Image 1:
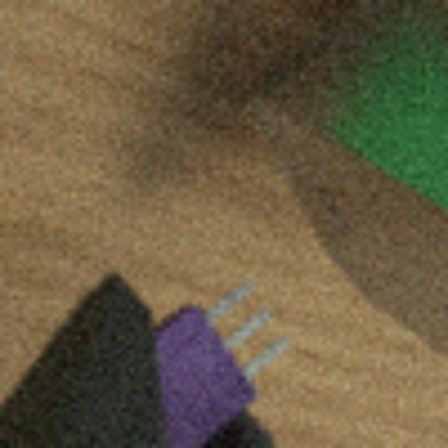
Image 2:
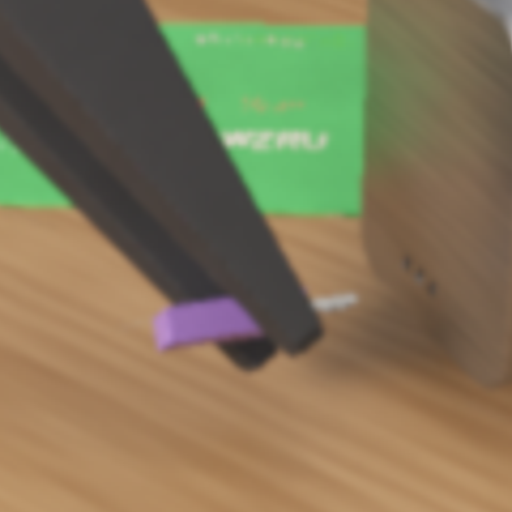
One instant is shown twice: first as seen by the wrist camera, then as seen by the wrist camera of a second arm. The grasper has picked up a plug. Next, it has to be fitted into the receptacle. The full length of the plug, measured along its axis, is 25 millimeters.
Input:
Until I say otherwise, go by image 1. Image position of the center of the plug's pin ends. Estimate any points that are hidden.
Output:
(268, 312)

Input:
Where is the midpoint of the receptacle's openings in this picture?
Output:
(332, 210)

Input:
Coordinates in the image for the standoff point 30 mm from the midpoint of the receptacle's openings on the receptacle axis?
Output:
(130, 417)

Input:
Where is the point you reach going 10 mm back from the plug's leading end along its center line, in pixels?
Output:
(195, 370)

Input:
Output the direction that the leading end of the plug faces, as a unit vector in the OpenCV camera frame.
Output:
[0.75, -0.56, 0.35]

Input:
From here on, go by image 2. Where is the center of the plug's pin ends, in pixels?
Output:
(348, 301)

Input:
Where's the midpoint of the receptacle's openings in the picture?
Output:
(418, 274)

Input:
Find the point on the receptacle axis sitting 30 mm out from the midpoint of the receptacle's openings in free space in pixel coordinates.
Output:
(215, 329)

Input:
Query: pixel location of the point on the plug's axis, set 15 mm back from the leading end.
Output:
(237, 318)

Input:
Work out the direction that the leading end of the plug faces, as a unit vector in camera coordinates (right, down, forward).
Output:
[0.98, -0.16, 0.13]

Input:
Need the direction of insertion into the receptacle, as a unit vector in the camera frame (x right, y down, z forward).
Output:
[0.92, -0.26, 0.29]

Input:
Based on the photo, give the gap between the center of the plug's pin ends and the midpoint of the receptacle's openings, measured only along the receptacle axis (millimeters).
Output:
12.2

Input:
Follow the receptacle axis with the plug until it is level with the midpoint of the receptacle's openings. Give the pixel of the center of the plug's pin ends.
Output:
(430, 279)

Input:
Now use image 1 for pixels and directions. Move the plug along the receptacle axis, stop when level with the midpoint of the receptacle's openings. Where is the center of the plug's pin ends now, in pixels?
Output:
(347, 230)

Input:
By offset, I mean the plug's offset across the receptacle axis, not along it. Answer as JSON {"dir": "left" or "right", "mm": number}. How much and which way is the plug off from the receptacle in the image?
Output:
{"dir": "right", "mm": 2.6}

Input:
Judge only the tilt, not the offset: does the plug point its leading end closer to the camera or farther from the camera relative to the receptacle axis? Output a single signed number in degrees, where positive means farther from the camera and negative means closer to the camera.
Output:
9

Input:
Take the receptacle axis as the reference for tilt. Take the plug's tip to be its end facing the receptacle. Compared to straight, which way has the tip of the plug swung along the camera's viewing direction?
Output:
Away from the camera

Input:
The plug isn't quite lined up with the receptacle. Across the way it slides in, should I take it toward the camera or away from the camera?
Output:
toward

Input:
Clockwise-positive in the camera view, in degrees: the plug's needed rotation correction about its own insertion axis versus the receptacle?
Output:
40°

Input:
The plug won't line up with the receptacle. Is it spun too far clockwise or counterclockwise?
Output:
It's spun 40° too far counterclockwise.

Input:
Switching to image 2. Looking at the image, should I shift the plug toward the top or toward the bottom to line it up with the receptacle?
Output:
Shift it toward the top of the image.
